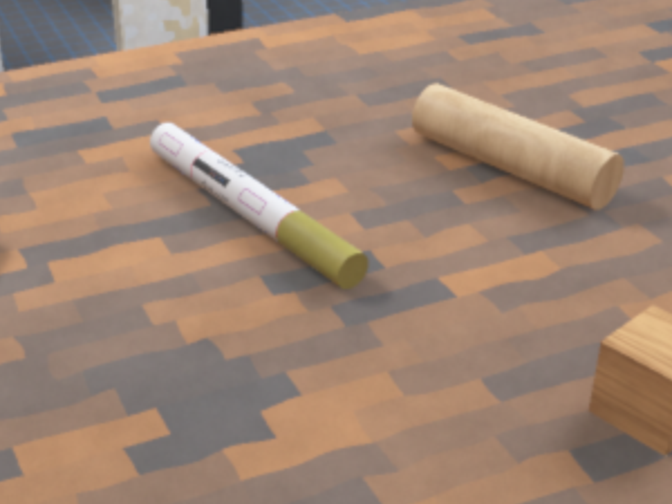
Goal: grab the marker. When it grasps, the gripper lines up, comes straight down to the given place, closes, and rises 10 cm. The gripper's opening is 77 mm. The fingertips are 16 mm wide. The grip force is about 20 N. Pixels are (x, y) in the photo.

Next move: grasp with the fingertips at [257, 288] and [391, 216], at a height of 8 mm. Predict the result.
It's held firmly, and lifts cleanly.
